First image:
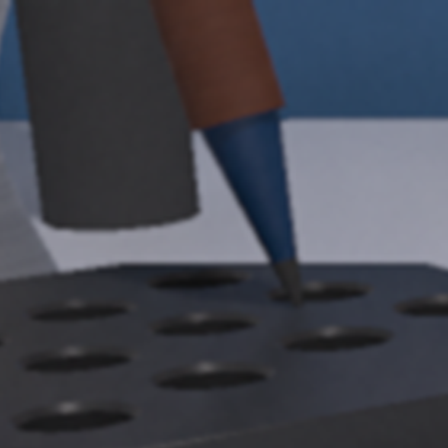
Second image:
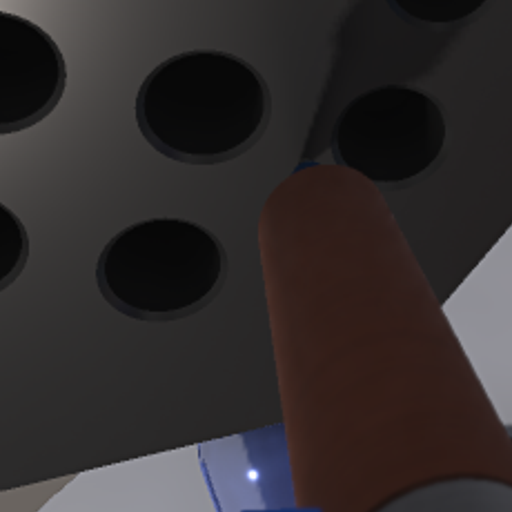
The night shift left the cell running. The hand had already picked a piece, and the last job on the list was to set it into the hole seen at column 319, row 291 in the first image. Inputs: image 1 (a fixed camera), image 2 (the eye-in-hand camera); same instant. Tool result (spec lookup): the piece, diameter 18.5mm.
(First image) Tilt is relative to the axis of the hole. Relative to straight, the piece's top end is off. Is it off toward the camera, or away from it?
away

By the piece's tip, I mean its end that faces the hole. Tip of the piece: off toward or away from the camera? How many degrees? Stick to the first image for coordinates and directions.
Toward, 9°

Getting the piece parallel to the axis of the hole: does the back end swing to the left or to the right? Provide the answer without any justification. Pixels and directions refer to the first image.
right

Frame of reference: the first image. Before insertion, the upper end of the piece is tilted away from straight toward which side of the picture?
Left

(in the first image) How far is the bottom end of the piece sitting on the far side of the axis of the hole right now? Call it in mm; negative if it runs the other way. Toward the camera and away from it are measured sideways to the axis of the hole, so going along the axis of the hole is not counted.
-15.2

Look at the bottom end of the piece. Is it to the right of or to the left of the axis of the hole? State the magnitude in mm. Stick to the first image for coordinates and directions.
4.1 mm left

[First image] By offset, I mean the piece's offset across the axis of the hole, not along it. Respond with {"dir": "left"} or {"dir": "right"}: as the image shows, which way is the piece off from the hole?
{"dir": "left"}
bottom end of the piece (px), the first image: (298, 306)
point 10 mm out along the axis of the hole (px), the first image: (314, 241)
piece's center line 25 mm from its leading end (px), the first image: (257, 177)
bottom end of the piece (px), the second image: (304, 163)
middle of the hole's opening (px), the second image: (392, 138)
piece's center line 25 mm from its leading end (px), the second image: (317, 204)
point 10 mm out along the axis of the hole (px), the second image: (399, 167)
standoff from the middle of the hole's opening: 0.4 mm
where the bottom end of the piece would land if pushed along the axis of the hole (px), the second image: (304, 162)
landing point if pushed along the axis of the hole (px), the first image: (299, 308)

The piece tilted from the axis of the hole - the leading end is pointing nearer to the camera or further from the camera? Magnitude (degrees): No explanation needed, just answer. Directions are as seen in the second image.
15 degrees further

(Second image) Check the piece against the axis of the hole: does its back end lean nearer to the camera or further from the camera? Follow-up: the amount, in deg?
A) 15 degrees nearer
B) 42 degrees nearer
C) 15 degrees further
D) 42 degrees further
A

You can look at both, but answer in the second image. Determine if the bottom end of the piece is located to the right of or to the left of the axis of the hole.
left

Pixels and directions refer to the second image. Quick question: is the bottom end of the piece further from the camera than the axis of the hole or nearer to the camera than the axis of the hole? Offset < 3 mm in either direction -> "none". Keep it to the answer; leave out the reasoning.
none

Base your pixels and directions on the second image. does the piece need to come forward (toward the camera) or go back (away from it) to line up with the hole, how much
forward, 1.2 mm
